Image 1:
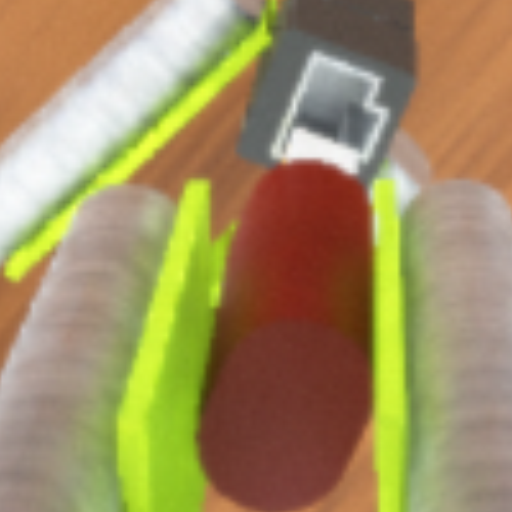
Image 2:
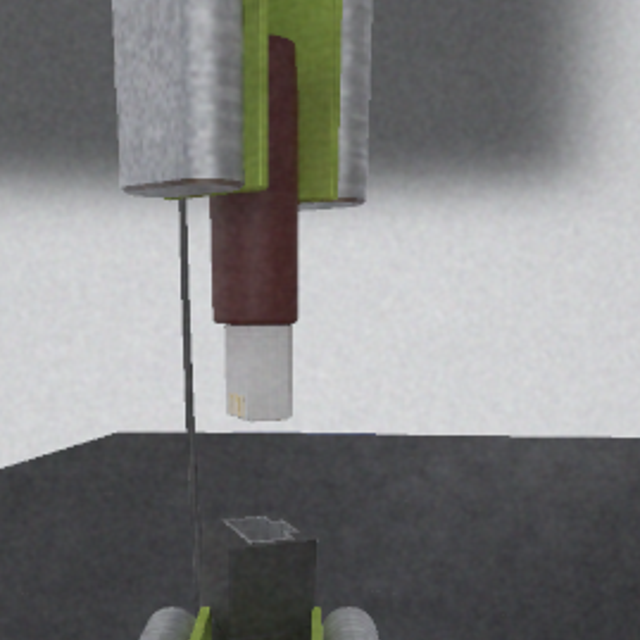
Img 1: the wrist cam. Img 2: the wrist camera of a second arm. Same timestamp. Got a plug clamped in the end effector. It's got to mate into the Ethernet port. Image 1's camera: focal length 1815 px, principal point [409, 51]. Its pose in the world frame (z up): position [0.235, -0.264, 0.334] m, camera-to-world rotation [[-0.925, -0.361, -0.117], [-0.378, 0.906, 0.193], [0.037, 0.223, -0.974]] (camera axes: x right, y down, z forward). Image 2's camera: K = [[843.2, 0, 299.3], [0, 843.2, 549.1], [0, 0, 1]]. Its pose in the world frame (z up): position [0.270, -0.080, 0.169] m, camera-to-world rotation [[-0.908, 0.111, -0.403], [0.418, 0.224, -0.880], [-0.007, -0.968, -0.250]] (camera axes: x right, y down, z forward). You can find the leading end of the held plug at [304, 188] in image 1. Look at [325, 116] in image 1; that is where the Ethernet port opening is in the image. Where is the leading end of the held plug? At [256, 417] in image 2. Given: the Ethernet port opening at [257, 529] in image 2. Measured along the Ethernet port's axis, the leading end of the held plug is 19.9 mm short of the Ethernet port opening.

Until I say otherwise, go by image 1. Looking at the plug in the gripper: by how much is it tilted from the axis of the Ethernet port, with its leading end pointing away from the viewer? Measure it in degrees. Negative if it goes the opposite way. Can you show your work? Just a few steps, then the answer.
If it were straight, the plug would be seen about 23° from end-on
It's seen about 18° from end-on
Its tail end leans 23 - 18 = 5° toward the viewer, so its leading end points away from the viewer
=> +5
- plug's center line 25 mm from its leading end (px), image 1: [297, 276]
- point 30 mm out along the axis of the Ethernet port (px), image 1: [312, 223]
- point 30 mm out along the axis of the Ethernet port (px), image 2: [260, 354]
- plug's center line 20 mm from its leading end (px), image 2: [254, 291]
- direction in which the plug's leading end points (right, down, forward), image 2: [0.00, 0.96, 0.26]
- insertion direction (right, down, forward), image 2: [-0.03, 0.94, 0.33]
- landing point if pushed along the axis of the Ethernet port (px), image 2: [254, 531]
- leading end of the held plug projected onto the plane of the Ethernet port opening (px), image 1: [313, 121]
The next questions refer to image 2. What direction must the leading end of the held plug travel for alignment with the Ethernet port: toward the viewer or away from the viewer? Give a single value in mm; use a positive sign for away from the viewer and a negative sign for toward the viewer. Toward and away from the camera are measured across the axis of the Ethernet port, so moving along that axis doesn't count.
+1.4
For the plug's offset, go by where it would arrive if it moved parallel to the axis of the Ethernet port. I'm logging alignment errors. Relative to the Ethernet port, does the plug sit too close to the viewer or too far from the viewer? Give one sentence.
It sits too close to the viewer.
